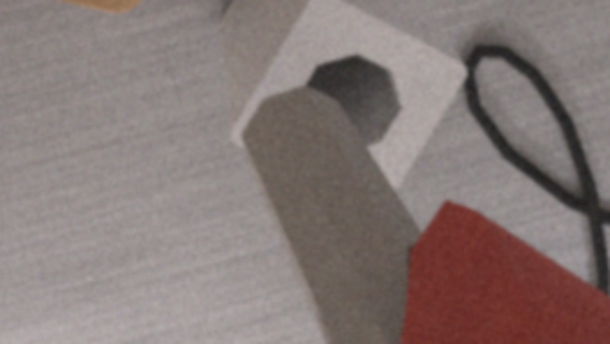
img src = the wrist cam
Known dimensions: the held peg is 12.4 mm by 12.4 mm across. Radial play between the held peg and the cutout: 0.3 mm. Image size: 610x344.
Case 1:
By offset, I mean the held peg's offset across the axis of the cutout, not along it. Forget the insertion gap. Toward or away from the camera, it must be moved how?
Away from the camera
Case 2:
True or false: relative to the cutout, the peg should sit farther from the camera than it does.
True
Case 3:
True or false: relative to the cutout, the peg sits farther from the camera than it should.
False
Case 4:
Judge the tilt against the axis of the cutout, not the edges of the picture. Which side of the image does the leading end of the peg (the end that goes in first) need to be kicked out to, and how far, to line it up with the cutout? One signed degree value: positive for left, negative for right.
-9°
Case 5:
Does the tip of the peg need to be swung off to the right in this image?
Yes.
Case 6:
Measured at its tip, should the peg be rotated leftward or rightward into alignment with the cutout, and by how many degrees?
Rightward, 9°
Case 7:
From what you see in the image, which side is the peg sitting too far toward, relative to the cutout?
The left
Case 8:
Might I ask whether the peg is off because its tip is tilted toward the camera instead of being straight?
Yes
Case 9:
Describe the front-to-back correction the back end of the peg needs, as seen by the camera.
Leaning toward the camera
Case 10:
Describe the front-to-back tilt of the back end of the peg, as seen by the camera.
Leaning away from the camera
